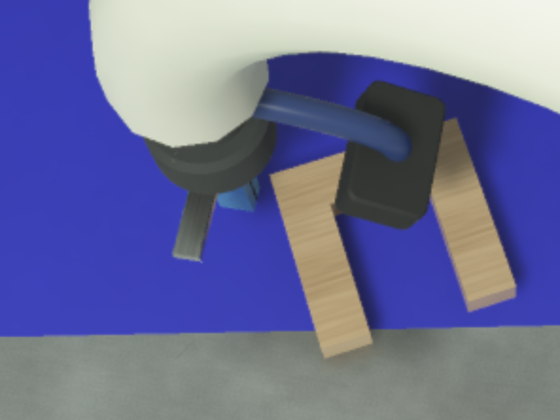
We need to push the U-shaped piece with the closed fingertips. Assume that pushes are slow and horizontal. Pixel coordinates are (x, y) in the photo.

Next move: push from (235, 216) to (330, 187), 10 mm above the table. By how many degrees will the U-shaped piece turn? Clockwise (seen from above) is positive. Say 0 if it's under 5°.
17
